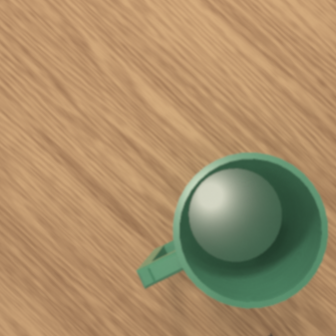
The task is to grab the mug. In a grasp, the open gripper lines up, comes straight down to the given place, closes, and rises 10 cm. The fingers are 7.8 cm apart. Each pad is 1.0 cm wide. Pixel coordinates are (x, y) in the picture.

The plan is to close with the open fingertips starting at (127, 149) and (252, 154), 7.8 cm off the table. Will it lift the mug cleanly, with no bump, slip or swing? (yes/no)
no
